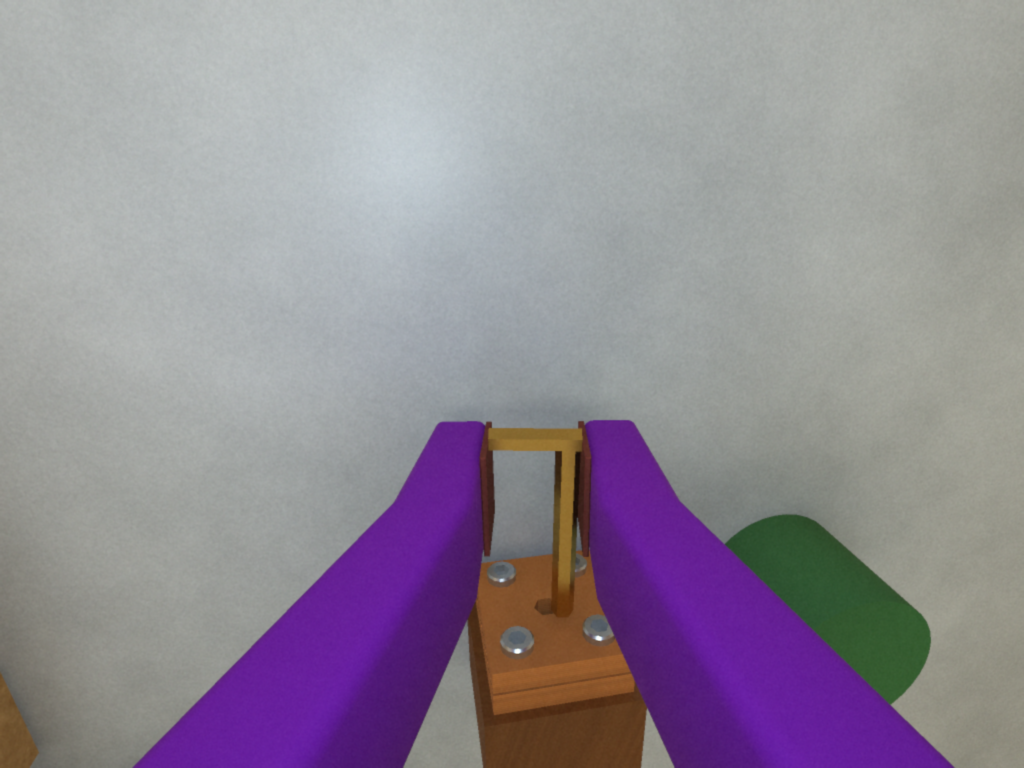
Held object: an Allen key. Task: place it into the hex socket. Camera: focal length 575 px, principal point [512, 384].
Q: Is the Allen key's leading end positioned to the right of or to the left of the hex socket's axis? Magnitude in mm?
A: right, 3.2 mm

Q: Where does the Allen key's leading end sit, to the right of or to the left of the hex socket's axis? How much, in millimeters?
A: right, 3.2 mm

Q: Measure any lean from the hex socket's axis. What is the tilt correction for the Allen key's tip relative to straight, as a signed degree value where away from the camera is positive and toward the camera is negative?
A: -2°

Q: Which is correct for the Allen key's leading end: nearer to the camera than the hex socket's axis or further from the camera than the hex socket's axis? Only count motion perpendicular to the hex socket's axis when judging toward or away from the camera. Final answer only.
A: nearer

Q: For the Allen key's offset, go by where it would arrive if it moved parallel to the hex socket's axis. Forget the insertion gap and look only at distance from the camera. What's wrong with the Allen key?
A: Too close to the camera.

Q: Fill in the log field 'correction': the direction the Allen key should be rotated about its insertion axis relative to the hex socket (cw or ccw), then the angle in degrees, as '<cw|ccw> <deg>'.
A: ccw 12
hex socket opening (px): [546, 606]
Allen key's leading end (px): [562, 610]
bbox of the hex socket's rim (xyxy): [534, 598, 557, 614]
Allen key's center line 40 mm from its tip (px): [568, 432]
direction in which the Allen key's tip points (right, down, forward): [0.01, 0.91, 0.41]
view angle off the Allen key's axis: 45 degrees
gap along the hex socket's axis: 1.3 mm
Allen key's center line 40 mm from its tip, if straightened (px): [565, 427]
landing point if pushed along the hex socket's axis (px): [562, 615]
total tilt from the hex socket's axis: 2 degrees
